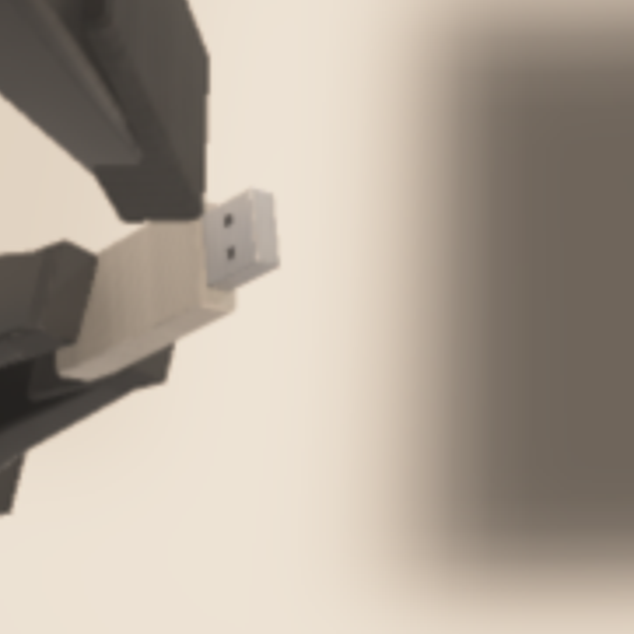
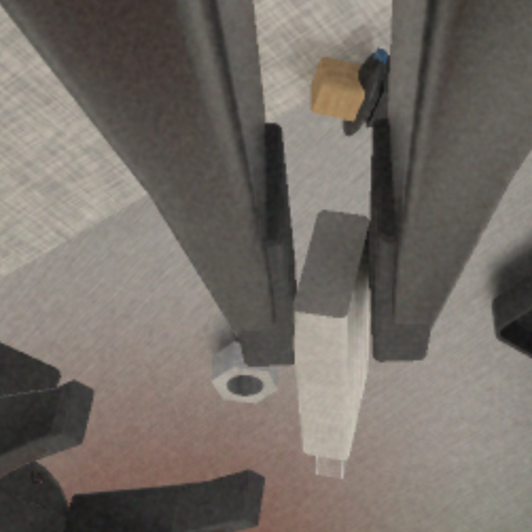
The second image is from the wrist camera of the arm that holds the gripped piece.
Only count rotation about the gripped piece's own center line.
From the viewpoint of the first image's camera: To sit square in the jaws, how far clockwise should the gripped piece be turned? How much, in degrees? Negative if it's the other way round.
13
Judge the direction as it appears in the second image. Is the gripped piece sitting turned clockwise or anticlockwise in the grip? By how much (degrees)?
13° clockwise
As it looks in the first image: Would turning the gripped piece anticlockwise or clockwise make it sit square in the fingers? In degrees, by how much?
13° clockwise
